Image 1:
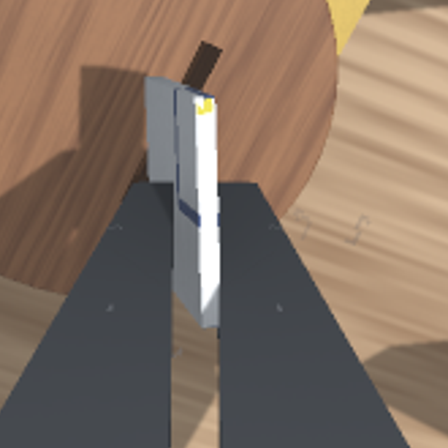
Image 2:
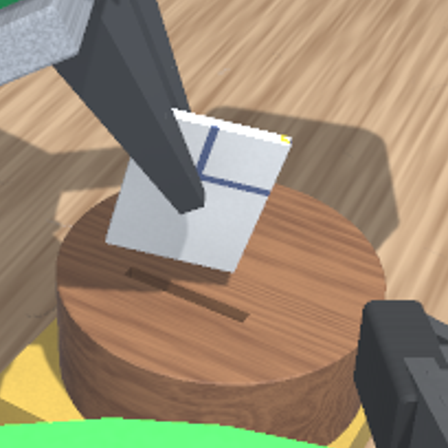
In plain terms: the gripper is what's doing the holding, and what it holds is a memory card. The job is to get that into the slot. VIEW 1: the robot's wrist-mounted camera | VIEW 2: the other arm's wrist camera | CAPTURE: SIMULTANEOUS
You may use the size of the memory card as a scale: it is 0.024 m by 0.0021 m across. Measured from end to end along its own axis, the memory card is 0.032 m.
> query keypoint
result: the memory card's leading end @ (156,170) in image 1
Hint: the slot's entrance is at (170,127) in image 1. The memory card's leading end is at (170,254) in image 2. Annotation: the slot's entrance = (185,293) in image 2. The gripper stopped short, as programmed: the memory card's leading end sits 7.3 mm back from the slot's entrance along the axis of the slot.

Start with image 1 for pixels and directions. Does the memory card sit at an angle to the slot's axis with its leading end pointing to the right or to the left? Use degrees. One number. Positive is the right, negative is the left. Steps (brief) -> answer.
Leading end at (156,170)
30 mm back along its center line: (204,211)
If it were straight, that would be at (163,274)
The difference has a component of 46.5 px to the right
At about 9.55 px/mm, that's 46.5 / 9.55 = 4.9 mm
Its rear end leans asin(4.9 / 30) = 9° that way, so its leading end points to the left
Final answer: -9
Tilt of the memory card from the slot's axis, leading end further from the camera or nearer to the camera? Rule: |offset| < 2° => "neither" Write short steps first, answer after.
Leading end at (156,170)
30 mm back along its center line: (204,211)
If it were straight, that would be at (163,274)
The difference has a component of 55.0 px nearer to the camera
At about 8.72 px/mm, that's 55.0 / 8.72 = 6.3 mm
Its rear end leans asin(6.3 / 30) = 12° that way, so its leading end points further from the camera
Final answer: Further
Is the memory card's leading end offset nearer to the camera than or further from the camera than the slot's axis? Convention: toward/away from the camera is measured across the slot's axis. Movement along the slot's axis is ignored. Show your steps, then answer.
Image 1: leading end at (156,170), slot at (170,127)
Image 2: leading end at (170,254), slot at (185,293)
Let g be the gap along the axis, d the offset away from image 1's camera, and s the offset to the right in image 1
s ≈ -2.3 mm
In image 1 it looks 5.2 mm out along the axis: 0.33 g + 0.94 d + 0.02 s = 5.2
In image 2 it looks 6.9 mm out along the axis: 0.76 g - 0.04 d - 0.65 s = 6.9
Solving: g = 7.3 mm, d = 3.0 mm
Final answer: Further
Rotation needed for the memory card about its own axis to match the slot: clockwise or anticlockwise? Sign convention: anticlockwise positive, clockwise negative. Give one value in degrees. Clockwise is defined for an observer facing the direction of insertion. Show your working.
Across its leading end, its midline runs from (152,76) to (159,262)
Matched to the slot, that would run from (194,84) to (118,255)
So it's rolled about 27° anticlockwise
Final answer: -27
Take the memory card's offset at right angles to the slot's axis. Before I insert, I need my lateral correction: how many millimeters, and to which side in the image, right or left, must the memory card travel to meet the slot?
2.3 mm, right
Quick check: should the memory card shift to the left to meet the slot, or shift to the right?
It should shift to the right.
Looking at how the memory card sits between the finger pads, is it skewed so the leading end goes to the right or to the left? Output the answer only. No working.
Left
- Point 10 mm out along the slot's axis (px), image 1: (173,154)
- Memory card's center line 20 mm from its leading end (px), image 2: (199,176)
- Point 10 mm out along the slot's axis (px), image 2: (187,250)
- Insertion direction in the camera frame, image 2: [0.00, 0.80, 0.60]
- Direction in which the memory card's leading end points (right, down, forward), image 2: [-0.21, 0.67, 0.72]
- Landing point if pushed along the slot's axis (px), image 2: (168,285)
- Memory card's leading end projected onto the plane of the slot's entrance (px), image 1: (154,150)
